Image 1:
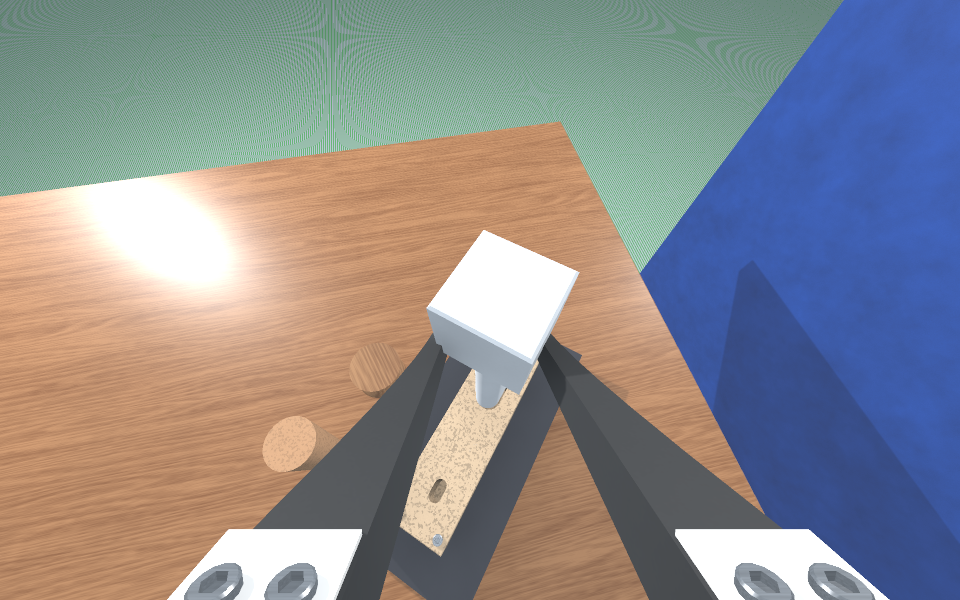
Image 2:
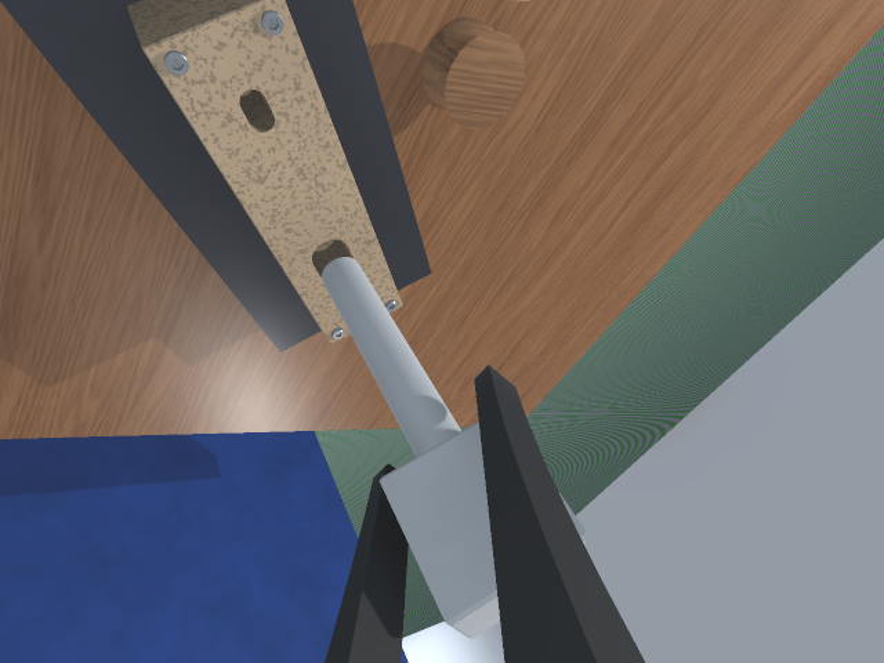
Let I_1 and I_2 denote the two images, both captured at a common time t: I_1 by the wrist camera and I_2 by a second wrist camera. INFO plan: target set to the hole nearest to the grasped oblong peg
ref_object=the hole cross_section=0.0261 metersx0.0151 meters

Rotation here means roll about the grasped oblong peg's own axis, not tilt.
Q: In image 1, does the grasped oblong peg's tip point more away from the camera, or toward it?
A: away
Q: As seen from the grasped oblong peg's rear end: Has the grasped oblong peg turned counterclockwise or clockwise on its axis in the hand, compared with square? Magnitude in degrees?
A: 30° clockwise
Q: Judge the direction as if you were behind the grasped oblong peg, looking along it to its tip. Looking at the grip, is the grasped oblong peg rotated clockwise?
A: yes
